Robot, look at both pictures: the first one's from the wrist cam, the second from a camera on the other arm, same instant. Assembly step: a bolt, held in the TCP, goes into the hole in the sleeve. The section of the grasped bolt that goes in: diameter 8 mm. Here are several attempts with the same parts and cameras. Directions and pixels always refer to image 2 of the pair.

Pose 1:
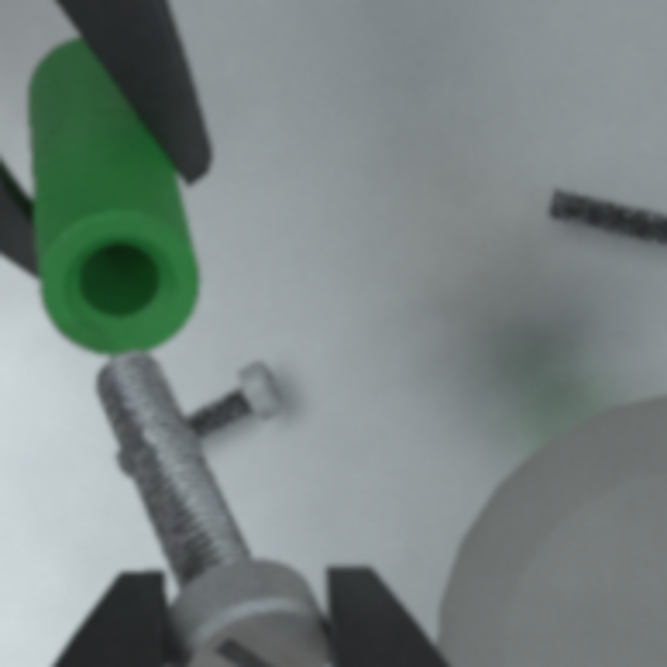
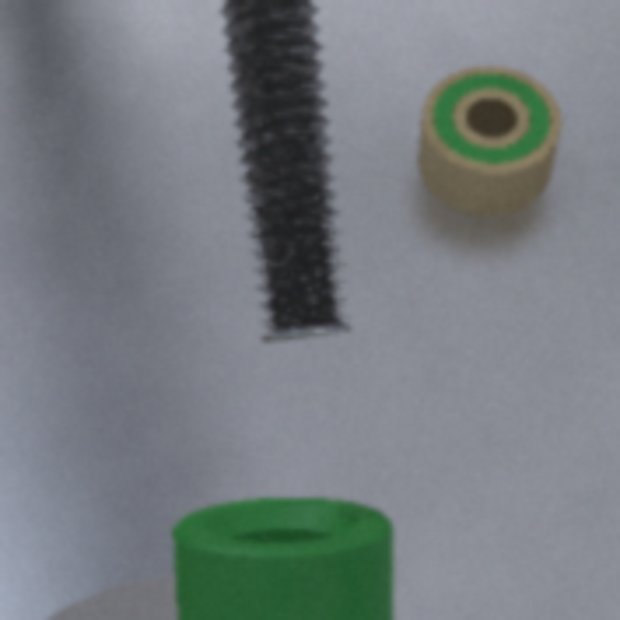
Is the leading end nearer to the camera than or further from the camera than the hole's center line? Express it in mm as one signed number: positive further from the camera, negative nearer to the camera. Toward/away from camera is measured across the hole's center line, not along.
3.1

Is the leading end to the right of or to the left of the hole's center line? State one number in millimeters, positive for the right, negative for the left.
2.4

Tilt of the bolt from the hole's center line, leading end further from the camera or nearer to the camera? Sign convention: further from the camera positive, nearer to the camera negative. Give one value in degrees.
-9
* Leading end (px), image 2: (306, 337)
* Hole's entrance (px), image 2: (282, 522)

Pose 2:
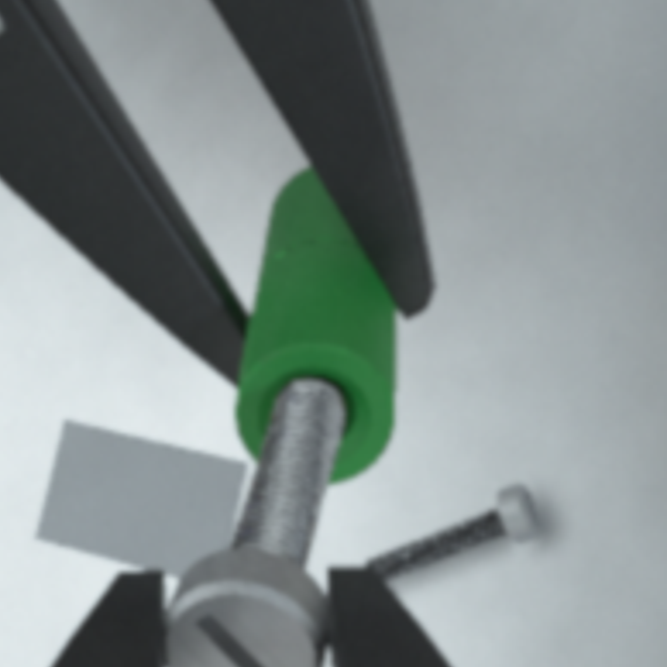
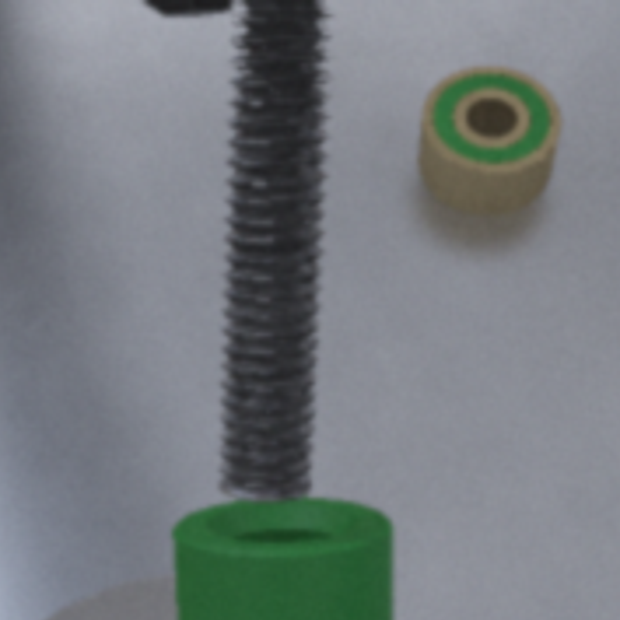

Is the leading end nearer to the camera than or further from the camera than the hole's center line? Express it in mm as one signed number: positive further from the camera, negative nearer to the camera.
-2.5

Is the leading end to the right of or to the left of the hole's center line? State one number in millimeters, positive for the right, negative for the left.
-1.4

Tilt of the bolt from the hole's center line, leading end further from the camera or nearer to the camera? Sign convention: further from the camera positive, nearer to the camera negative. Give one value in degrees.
3
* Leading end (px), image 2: (264, 490)
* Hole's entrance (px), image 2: (282, 522)
